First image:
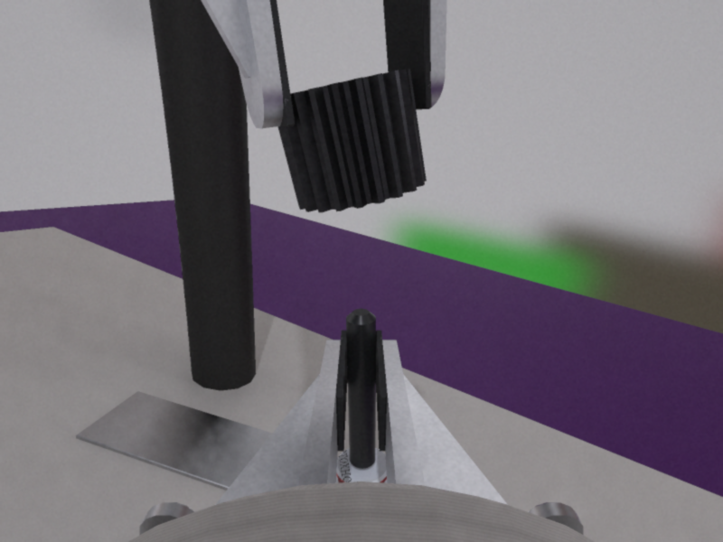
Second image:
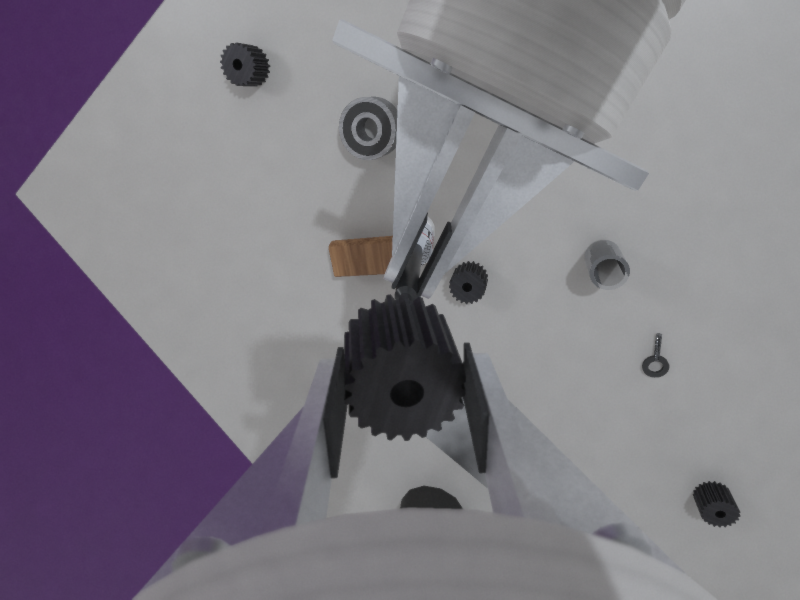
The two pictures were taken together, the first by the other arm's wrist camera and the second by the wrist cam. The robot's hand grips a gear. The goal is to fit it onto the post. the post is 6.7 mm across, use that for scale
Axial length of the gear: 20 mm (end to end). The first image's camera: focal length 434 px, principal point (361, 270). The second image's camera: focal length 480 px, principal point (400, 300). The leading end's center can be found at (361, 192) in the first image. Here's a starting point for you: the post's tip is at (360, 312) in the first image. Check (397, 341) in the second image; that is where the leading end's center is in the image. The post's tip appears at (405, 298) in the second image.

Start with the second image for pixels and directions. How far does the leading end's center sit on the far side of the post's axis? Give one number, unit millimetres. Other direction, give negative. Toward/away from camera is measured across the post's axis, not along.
-1
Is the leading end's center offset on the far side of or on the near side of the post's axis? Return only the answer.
Near side
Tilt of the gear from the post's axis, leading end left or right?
Left
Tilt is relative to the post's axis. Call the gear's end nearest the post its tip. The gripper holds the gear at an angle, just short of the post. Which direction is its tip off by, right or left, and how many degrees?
Left, 11 degrees
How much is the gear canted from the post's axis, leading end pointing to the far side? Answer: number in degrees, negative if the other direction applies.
-1
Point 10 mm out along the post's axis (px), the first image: (360, 270)
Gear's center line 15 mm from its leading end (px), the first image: (345, 114)
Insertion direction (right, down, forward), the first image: [0.01, 0.94, 0.34]
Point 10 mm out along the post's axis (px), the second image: (402, 313)
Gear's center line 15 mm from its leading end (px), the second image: (404, 378)
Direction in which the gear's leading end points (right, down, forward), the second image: [-0.11, -0.46, 0.88]
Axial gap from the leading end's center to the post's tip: 27 mm
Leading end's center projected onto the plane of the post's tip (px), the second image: (405, 294)
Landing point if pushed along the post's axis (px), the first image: (362, 314)
